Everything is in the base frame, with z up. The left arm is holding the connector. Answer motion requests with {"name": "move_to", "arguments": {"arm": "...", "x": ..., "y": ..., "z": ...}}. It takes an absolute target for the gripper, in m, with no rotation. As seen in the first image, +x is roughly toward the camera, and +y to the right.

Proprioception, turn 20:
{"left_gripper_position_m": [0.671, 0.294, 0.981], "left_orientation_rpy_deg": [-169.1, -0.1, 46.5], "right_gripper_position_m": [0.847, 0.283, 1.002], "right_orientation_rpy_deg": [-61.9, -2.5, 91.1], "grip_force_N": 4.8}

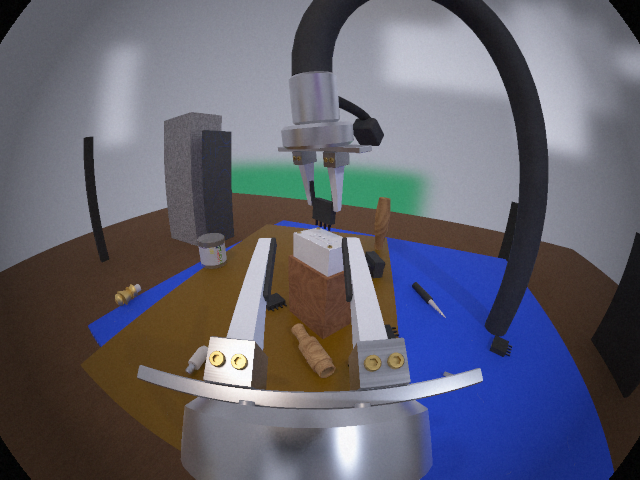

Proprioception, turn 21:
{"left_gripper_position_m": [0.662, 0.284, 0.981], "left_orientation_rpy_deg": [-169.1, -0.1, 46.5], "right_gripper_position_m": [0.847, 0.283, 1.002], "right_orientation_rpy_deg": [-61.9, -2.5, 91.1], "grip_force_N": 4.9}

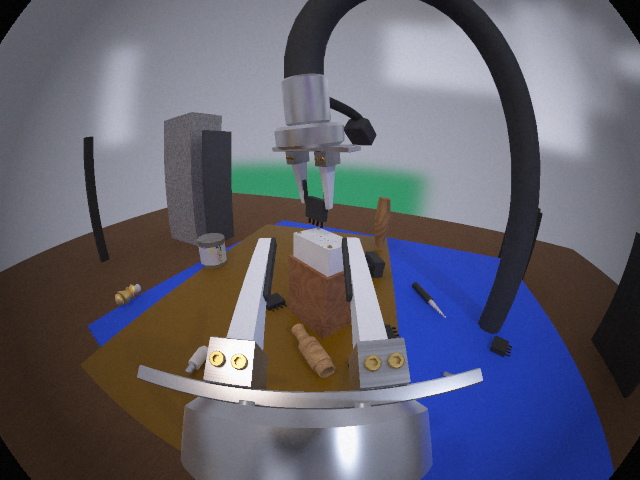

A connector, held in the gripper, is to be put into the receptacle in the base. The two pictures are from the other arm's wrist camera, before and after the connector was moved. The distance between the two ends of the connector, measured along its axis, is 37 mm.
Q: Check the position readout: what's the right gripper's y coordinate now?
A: 0.283
